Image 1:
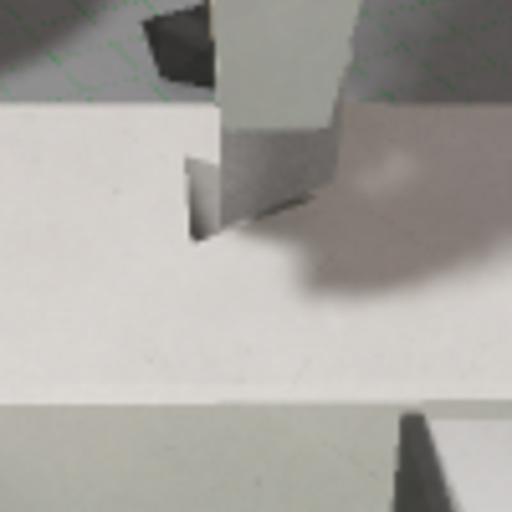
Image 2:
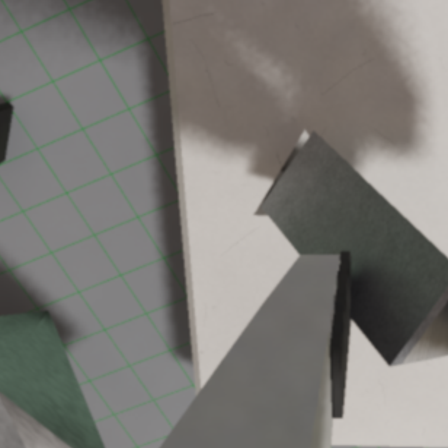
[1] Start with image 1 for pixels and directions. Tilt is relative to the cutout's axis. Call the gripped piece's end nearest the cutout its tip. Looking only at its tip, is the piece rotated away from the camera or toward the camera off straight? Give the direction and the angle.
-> Away from the camera, 29°
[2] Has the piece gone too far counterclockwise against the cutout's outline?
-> No
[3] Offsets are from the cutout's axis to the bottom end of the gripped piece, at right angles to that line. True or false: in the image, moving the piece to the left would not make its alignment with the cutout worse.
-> True
